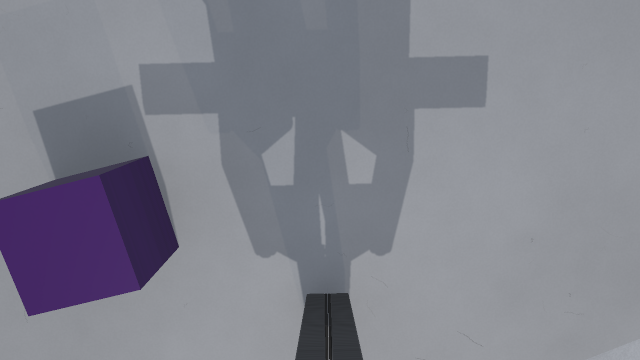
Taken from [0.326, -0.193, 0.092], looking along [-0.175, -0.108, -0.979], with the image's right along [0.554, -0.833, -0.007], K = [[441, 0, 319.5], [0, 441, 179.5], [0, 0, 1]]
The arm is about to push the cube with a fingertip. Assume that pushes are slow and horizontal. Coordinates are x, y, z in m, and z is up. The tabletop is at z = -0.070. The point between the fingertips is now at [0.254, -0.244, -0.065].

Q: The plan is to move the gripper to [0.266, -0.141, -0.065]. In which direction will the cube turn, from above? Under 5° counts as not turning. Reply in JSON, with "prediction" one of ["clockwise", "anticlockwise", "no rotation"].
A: {"prediction": "anticlockwise"}

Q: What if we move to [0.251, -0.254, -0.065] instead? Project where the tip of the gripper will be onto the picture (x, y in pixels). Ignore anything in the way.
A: [346, 336]
